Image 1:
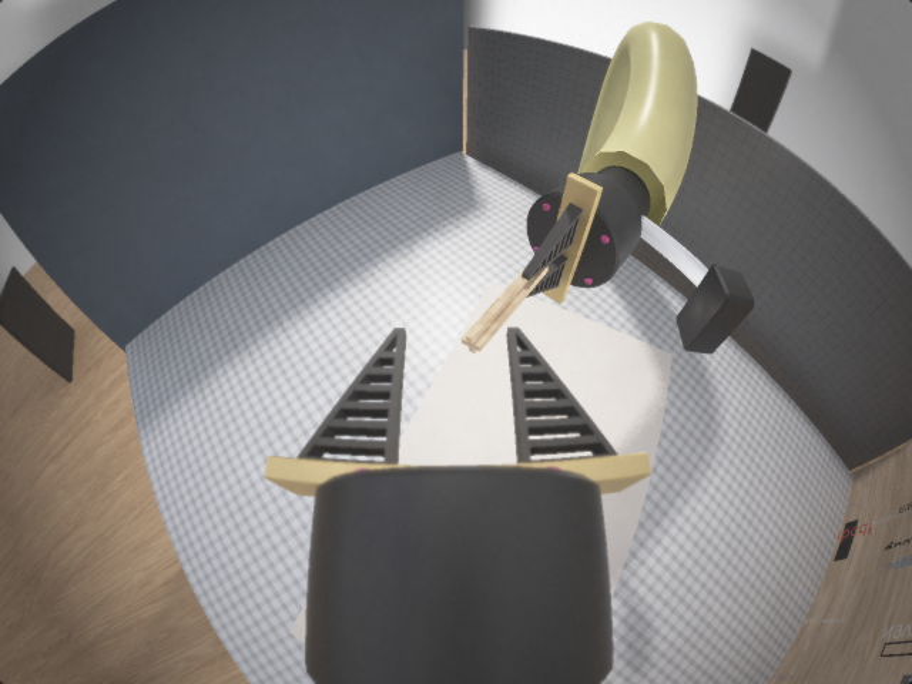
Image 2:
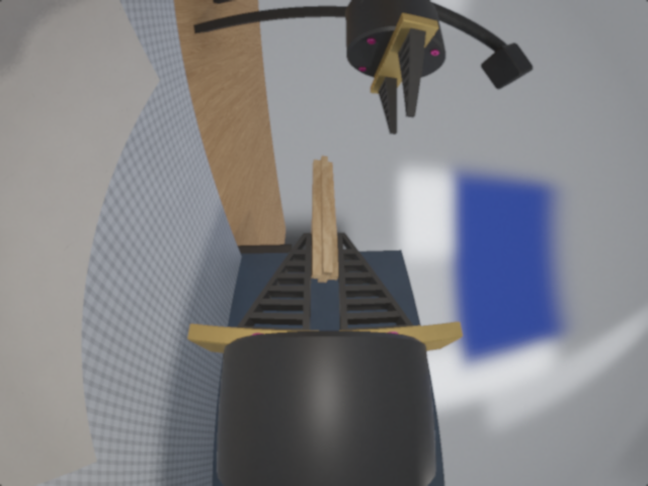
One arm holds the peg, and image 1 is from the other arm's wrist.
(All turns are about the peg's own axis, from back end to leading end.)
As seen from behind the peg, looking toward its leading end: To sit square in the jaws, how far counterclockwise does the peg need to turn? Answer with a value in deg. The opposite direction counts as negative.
14
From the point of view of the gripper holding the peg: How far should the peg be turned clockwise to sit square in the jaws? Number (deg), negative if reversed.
-14
